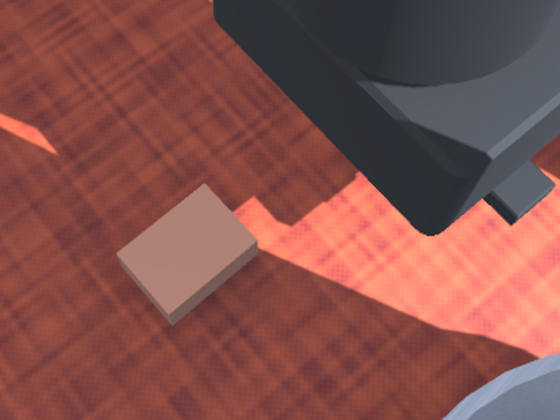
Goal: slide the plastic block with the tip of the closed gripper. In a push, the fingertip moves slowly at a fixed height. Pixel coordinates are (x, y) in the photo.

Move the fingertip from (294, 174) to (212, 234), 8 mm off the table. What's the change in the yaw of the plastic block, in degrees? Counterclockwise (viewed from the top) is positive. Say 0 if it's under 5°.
0

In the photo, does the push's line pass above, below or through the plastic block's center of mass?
Through it

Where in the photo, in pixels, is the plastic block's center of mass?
(188, 253)
